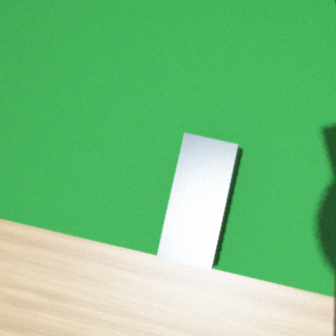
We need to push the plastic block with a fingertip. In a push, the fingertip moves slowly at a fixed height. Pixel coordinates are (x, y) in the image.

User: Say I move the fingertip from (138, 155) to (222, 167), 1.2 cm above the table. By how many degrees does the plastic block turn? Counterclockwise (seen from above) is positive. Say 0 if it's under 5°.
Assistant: -47

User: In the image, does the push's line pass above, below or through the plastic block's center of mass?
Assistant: Above it
